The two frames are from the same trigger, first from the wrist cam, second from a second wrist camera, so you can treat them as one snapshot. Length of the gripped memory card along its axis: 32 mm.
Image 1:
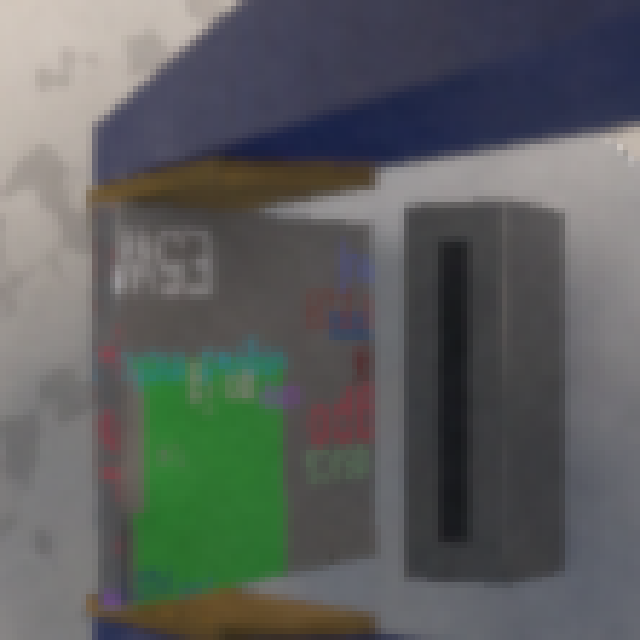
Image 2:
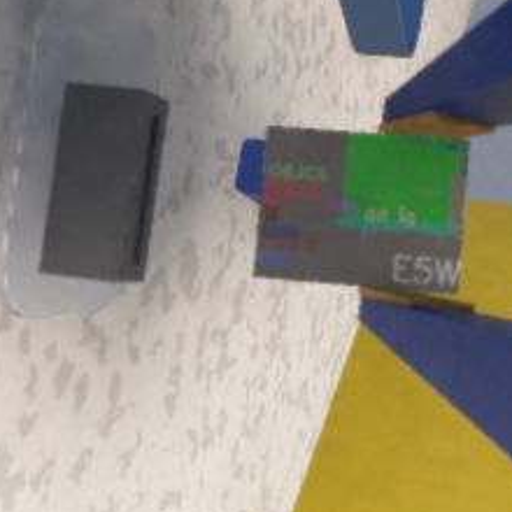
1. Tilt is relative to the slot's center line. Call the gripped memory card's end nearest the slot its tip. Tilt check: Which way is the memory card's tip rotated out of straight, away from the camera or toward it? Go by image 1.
The tip is rotated 3° toward the camera.

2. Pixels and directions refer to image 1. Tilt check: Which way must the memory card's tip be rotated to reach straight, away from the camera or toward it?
The tip must be rotated 3° away from the camera.

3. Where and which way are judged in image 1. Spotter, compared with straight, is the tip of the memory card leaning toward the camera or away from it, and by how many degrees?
Toward the camera, 3°

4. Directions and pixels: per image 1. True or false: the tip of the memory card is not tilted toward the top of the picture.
False

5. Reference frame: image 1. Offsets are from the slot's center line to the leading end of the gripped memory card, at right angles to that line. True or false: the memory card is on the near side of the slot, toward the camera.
True

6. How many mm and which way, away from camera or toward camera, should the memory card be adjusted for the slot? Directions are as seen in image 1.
1 mm away from the camera.
